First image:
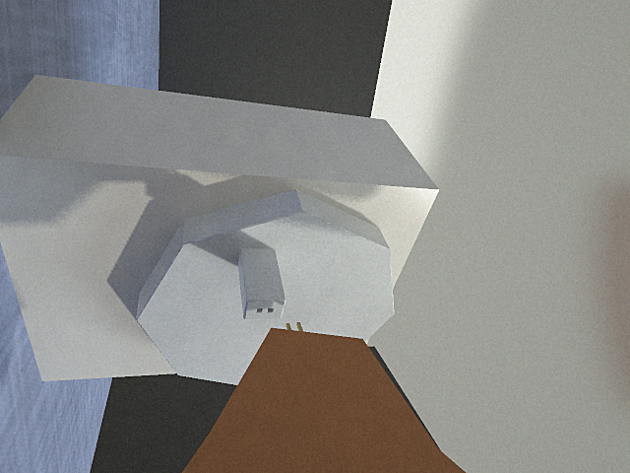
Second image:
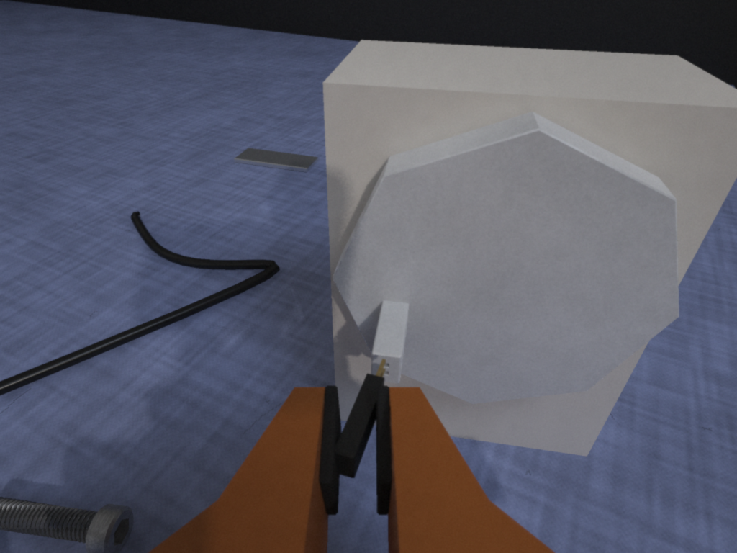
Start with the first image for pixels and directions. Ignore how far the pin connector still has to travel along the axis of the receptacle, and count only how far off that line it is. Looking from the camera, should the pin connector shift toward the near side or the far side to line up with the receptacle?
Near side

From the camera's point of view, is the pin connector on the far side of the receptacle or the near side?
The far side

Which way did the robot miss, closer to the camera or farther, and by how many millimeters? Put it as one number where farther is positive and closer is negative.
+1.6 mm

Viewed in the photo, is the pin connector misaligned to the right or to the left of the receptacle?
Right
